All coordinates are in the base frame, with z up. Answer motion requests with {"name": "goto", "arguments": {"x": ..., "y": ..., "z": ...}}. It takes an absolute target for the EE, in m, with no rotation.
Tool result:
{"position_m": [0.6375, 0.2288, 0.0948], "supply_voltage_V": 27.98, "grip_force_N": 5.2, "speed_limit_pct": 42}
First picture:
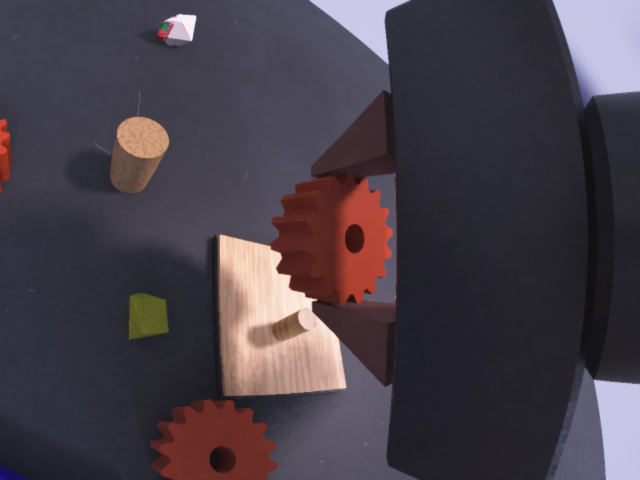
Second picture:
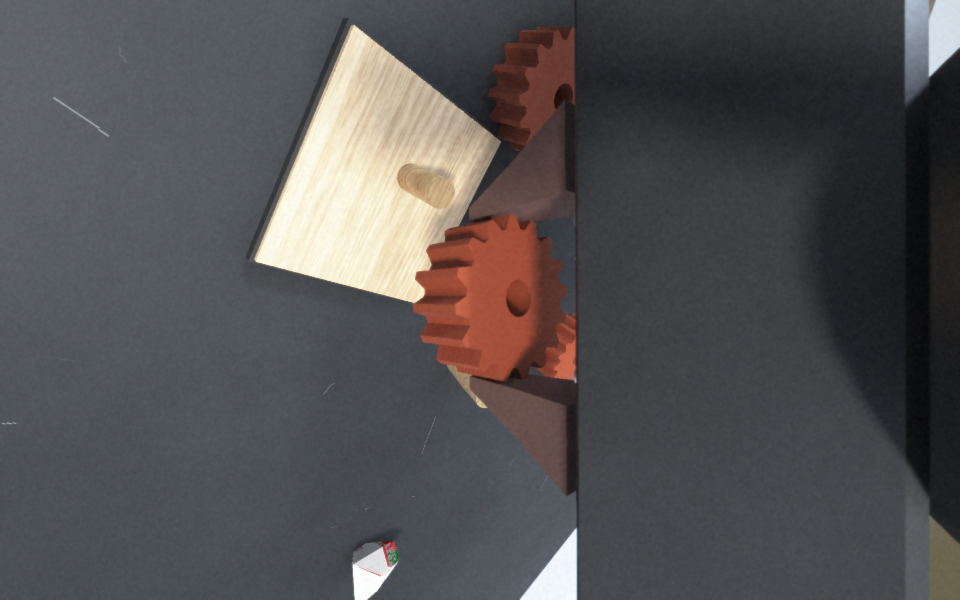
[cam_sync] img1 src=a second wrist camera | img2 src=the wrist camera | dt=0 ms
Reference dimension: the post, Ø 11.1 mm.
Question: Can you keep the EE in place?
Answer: {"name": "goto", "arguments": {"x": 0.6375, "y": 0.2288, "z": 0.0948}}

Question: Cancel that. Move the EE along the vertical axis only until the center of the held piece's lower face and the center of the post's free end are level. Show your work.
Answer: Now at [0.6375, 0.2288, 0.0948]
Move by [0.0000, 0.0000, -0.0283]
x: 0.6375 + 0.0000 = 0.6375
y: 0.2288 + 0.0000 = 0.2288
z: 0.0948 - 0.0283 = 0.0665
Answer: {"name": "goto", "arguments": {"x": 0.6375, "y": 0.2288, "z": 0.0665}}
